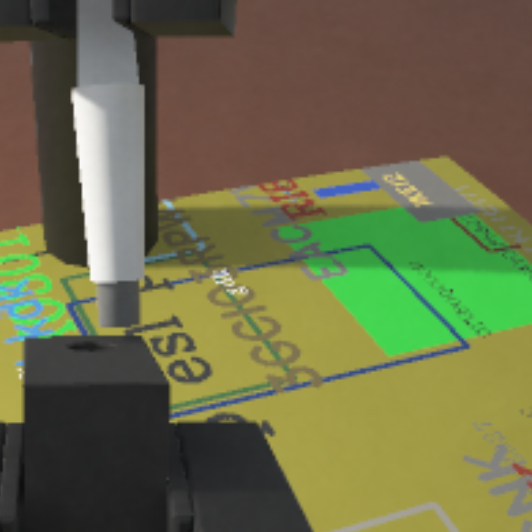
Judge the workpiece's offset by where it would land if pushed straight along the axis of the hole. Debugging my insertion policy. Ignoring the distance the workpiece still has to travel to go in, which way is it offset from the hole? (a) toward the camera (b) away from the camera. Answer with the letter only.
b
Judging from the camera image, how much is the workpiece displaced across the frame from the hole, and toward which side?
3.3 mm toward the right
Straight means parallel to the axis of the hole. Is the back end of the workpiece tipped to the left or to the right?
left
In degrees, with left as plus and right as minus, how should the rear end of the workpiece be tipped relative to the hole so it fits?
-2.7°
